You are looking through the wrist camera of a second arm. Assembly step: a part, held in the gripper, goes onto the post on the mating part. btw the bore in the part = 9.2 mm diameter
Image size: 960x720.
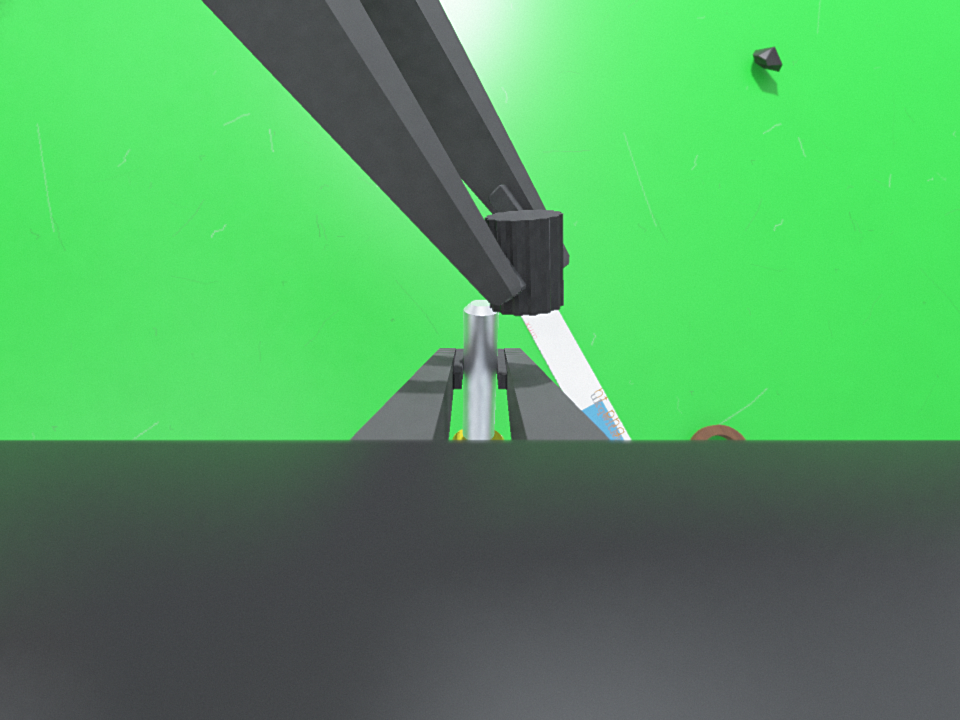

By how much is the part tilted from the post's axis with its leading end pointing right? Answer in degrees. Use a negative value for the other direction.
5
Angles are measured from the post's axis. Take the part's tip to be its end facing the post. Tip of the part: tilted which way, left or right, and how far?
5° to the right
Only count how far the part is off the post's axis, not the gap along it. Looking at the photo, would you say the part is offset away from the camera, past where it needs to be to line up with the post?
No
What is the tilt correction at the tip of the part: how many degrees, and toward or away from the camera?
3° away from the camera
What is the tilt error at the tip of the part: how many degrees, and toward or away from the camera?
3° toward the camera
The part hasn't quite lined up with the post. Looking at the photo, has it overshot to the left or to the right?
It has overshot to the right.
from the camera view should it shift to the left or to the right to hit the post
to the left
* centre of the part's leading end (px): [526, 305]
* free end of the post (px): [481, 303]
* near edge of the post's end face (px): [480, 306]
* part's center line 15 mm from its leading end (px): [524, 231]
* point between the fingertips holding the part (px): [537, 283]
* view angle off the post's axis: 71°
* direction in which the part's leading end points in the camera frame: [0.06, 0.93, 0.37]
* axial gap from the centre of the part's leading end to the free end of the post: 8 mm
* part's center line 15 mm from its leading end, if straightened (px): [530, 232]
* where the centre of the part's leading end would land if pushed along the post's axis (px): [524, 340]
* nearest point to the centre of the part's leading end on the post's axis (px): [482, 272]
